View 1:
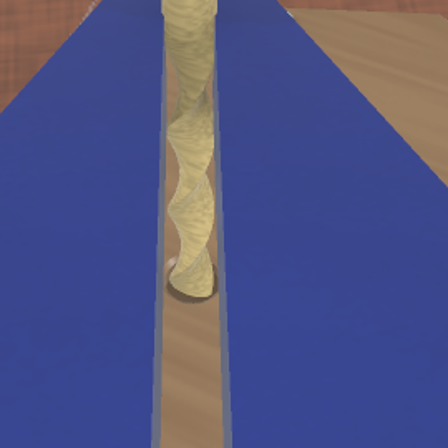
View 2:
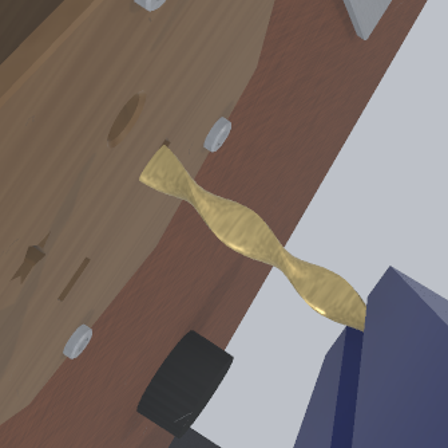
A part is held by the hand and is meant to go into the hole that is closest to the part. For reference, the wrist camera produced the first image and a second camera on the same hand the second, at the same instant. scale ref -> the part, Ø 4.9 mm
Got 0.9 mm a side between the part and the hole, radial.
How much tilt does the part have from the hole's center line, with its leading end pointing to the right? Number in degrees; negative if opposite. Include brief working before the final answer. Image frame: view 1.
Leading end at (191, 286)
30 mm back along its center line: (190, 102)
If it were straight, that would be at (176, 97)
The difference has a component of 13.6 px to the right
At about 10.64 px/mm, that's 13.6 / 10.64 = 1.3 mm
Its rear end leans asin(1.3 / 30) = 2° that way, so its leading end points to the left
=> -2
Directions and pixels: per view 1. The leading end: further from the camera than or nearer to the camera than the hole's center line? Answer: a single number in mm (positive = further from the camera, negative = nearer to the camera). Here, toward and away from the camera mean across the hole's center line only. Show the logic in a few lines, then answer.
View 1: leading end at (191, 286), hole at (193, 277)
View 2: leading end at (151, 162), hole at (126, 119)
Let g be the gap along the axis, d the offset away from view 1's camera, and s the offset to the right in view 1
s ≈ -0.3 mm
In view 1 it looks -1.0 mm out along the axis: 0.6 g + 0.8 d = -1.0
In view 2 it looks 4.6 mm out along the axis: 0.96 g + 0.24 d + 0.12 s = 4.6
Solving: g = 6.3 mm, d = -6.0 mm
=> -6.0
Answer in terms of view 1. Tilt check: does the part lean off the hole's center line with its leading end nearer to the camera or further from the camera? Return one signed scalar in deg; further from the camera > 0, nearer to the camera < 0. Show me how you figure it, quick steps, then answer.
If it were straight, the part would be seen about 36° from end-on
It's seen about 35° from end-on
Its rear end leans 36 - 35 = 1° nearer to the camera, so its leading end points further from the camera
=> 1
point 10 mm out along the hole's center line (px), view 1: (188, 223)
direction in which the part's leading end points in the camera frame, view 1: [-0.01, 0.66, 0.75]
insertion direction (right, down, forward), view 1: [0.03, 0.68, 0.73]
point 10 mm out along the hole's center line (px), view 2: (200, 169)
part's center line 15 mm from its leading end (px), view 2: (262, 244)
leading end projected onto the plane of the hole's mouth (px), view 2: (103, 130)
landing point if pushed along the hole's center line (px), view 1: (193, 319)
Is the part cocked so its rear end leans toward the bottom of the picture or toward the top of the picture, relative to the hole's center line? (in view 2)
down
